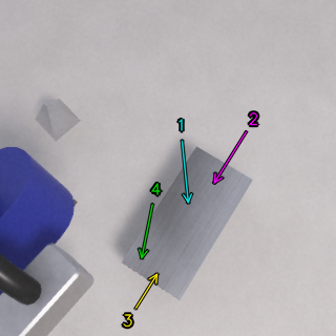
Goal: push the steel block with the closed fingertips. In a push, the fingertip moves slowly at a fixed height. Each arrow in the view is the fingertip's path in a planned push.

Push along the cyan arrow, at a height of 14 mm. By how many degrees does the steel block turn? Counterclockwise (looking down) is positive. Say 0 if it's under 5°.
-15
